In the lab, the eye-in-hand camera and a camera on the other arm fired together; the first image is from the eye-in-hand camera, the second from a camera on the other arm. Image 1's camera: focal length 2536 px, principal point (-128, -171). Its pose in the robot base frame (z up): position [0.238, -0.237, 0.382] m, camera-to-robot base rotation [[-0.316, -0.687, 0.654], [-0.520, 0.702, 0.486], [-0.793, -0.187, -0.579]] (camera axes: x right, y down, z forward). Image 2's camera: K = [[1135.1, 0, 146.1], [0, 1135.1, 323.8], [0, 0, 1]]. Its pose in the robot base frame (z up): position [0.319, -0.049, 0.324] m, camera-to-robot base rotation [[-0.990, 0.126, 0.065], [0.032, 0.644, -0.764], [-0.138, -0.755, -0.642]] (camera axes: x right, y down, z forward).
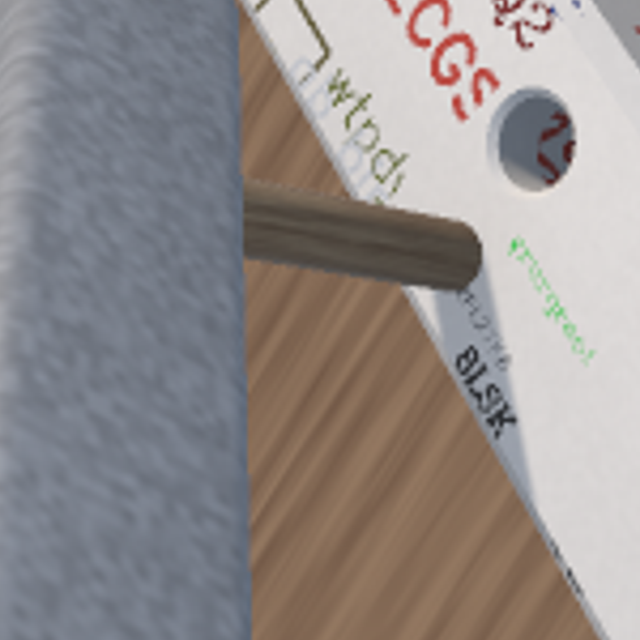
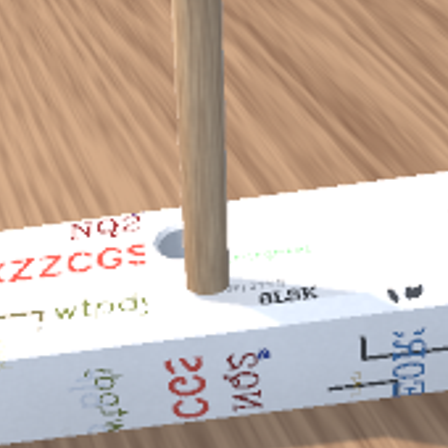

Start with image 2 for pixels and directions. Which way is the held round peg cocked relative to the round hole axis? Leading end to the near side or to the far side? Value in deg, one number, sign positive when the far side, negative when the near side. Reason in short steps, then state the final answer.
If it were straight, the held round peg would be seen about 52° from end-on
It's seen about 59° from end-on
Its rear end leans 59 - 52 = 7° to the far side, so its leading end points to the near side
Answer: -7

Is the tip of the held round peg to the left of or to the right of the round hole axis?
right

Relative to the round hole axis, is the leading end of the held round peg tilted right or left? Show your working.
Leading end at (207, 283)
30 mm back along its center line: (197, 29)
If it were straight, that would be at (175, 46)
The difference has a component of 24.4 px right
At about 10.08 px/mm, that's 24.4 / 10.08 = 2.4 mm
Its rear end leans asin(2.4 / 30) = 5° that way, so its leading end points left
Answer: left

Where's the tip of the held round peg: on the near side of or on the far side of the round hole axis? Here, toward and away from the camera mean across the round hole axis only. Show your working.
Image 2: leading end at (207, 283), round hole at (184, 240)
Image 1: leading end at (450, 255), round hole at (530, 142)
Let g be the gap along the axis, d the offset away from image 2's camera, and s the offset to the right in image 2
s ≈ 2.0 mm
In image 2 it looks -5.3 mm out along the axis: 0.81 g + 0.59 d - 0.01 s = -5.3
In image 1 it looks 4.1 mm out along the axis: 0.63 g - 0.51 d - 0.59 s = 4.1
Solving: g = 0.5 mm, d = -9.7 mm
Answer: near side
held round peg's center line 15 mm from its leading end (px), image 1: (326, 233)
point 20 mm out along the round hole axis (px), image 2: (163, 95)
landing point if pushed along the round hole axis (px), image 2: (208, 287)
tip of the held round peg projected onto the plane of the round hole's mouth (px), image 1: (455, 256)
